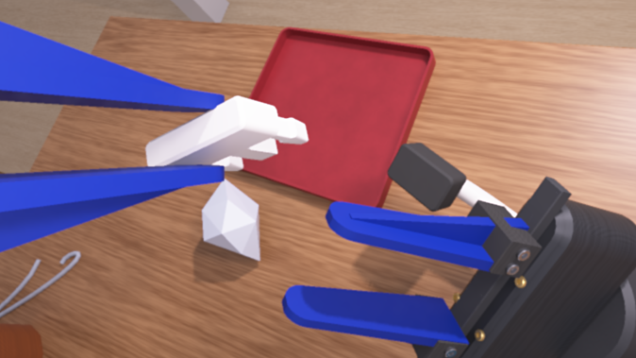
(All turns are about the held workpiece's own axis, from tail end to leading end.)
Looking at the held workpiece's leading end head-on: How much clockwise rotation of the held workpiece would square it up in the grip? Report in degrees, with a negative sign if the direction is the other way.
-20
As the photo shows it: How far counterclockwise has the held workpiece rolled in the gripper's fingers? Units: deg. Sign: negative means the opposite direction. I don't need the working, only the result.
20
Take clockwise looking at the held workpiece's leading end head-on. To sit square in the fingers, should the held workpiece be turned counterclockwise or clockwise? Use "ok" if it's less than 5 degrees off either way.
Counterclockwise
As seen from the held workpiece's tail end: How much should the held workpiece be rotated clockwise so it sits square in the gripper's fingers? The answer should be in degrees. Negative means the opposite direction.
20
